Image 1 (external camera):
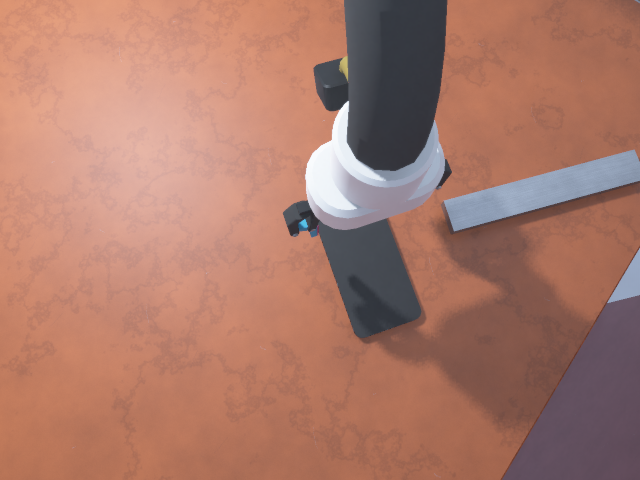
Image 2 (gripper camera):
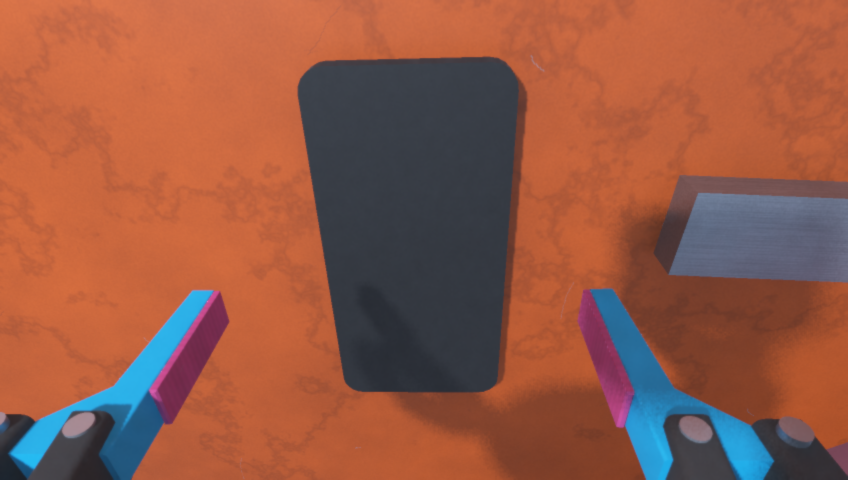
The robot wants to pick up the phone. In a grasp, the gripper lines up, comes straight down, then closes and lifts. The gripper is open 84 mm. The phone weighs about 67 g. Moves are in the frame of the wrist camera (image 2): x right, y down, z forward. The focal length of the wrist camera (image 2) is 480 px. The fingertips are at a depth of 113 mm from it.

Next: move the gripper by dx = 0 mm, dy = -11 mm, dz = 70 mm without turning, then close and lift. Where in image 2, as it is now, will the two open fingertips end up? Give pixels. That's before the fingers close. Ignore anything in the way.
(300, 251) and (519, 249)

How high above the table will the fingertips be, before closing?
5 mm

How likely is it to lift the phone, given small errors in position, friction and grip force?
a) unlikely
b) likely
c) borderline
b

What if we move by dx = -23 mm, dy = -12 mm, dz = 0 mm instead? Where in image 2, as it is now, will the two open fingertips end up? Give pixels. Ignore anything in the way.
(129, 254) and (480, 252)

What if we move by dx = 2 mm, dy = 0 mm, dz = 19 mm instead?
(261, 296) and (565, 295)

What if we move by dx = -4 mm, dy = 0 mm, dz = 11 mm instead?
(225, 300) and (549, 299)

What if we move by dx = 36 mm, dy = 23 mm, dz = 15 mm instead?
(382, 383) and (699, 384)

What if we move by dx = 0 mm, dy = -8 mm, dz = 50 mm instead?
(285, 263) and (531, 262)

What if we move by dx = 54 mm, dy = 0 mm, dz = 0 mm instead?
(451, 306) and (812, 305)

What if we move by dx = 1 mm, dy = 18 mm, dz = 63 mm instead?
(298, 331) and (526, 331)
